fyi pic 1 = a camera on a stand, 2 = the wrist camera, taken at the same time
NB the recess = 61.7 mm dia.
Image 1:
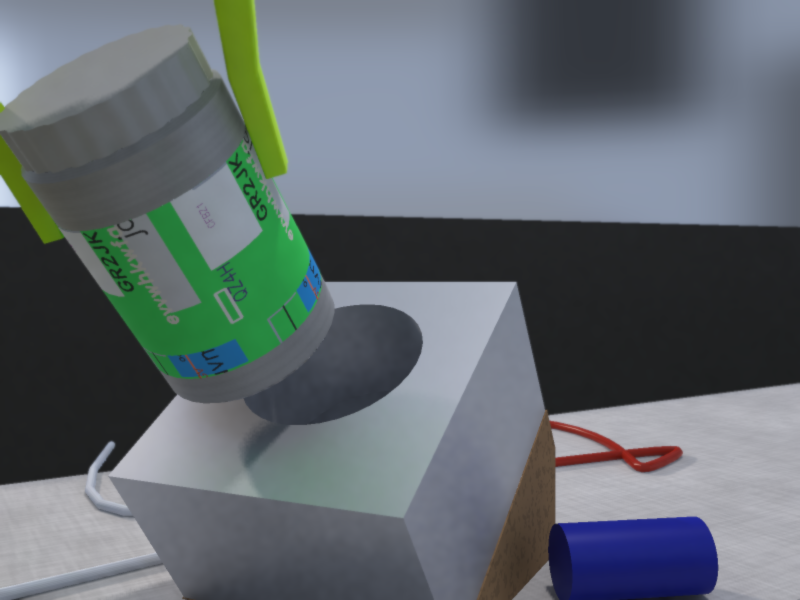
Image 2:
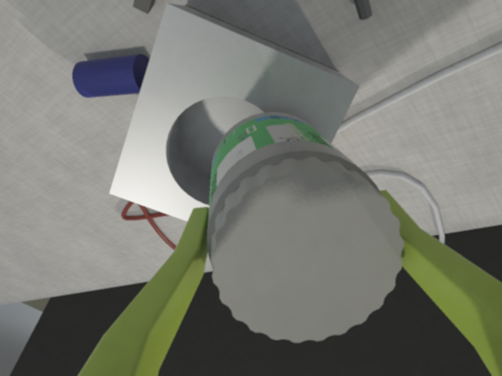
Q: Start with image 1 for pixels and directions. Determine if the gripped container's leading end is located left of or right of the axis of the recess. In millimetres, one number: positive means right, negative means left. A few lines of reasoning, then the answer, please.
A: Leading end at (252, 340), recess at (331, 359)
Gap along the axis ≈ 10.8 mm
Pushed straight in, it lands at (264, 365)
Its miss has a component of 64.5 px left
Scale that way ≈ 3.05 px/mm
Offset = 64.5 / 3.05 = 21.1 mm
Answer: -21.1
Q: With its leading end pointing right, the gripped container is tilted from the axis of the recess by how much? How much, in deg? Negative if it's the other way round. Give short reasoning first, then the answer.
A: Leading end at (252, 340)
50 mm back along its center line: (179, 217)
If it were straight, that would be at (194, 208)
The difference has a component of 17.0 px left
At about 3.43 px/mm, that's 17.0 / 3.43 = 5.0 mm
Its rear end leans asin(5.0 / 50) = 6° that way, so its leading end points right
Answer: 6
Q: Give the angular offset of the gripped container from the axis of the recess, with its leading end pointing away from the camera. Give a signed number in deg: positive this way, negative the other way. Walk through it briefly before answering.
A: Leading end at (252, 340)
50 mm back along its center line: (179, 217)
If it were straight, that would be at (194, 208)
The difference has a component of 2.5 px toward the camera
At about 1.24 px/mm, that's 2.5 / 1.24 = 2.0 mm
Its rear end leans asin(2.0 / 50) = 2° that way, so its leading end points away from the camera
Answer: 2
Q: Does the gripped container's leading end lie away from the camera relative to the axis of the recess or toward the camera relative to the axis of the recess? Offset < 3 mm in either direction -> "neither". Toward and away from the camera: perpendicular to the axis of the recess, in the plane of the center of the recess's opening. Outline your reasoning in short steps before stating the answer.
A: Image 1: leading end at (252, 340), recess at (331, 359)
Image 2: leading end at (270, 170), recess at (224, 155)
Let g be the gap along the axis, d the offset away from image 1's camera, and s the offset to the right in image 1
s ≈ -21.2 mm
In image 1 it looks 15.3 mm out along the axis: 0.83 g + 0.56 d + 0.03 s = 15.3
In image 2 it looks 2.5 mm out along the axis: 0.32 g + 0.8 d + 0.51 s = 2.5
Solving: g = 10.9 mm, d = 12.3 mm
Answer: away
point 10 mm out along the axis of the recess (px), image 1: (322, 335)
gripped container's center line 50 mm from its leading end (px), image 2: (284, 204)
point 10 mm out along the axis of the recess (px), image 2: (222, 161)
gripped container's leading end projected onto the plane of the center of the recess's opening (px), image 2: (269, 163)
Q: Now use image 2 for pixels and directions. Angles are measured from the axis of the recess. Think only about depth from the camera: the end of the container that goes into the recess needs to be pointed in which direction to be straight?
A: Toward the camera
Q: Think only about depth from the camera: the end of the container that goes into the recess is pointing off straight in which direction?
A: Away from the camera
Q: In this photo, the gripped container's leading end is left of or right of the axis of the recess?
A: right
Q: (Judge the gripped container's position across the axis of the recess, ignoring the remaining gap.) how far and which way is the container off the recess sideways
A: 24.3 mm right
